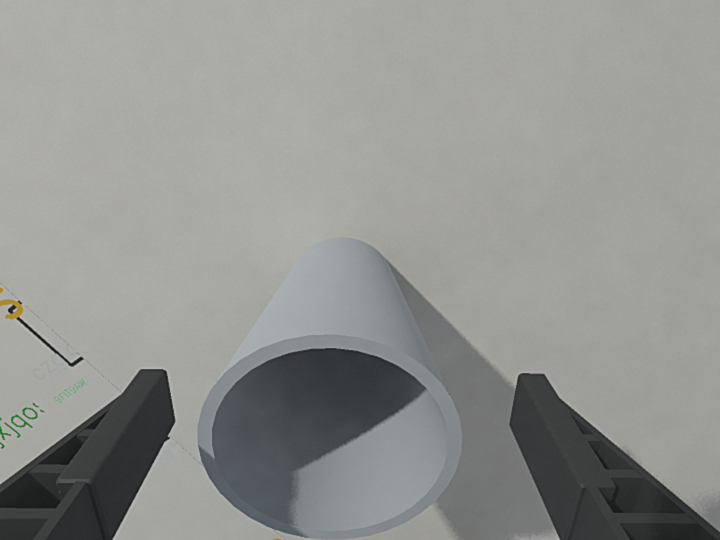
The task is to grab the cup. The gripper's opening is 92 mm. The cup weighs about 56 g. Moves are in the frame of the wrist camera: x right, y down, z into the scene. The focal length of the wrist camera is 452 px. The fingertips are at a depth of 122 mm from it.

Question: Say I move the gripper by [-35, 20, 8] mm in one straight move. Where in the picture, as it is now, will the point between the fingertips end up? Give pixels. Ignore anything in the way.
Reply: [221, 460]

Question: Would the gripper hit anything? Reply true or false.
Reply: true
